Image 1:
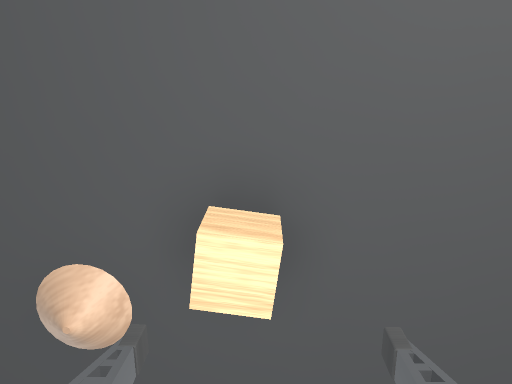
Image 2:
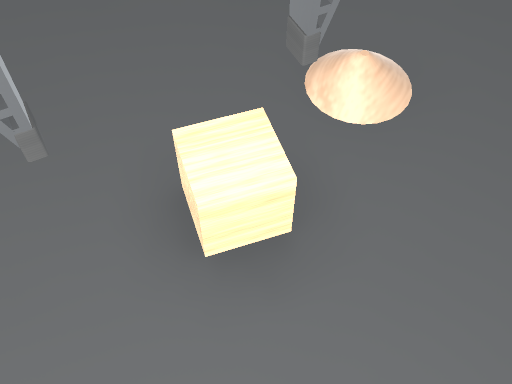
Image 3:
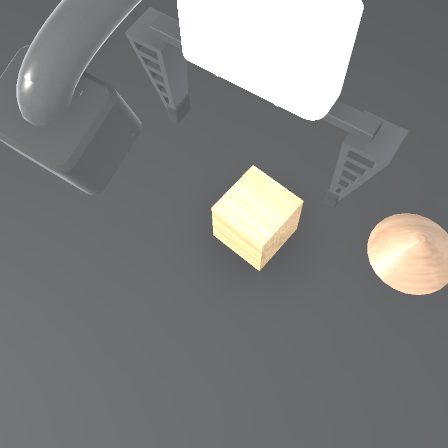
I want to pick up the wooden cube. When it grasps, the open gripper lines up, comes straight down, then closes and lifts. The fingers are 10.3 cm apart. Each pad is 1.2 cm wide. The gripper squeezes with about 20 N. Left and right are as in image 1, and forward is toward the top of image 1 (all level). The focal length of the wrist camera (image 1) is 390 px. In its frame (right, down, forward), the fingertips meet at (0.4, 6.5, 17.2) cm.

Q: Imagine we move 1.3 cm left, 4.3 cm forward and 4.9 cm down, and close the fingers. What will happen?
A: A finger catches its edge, and pushes it aside.
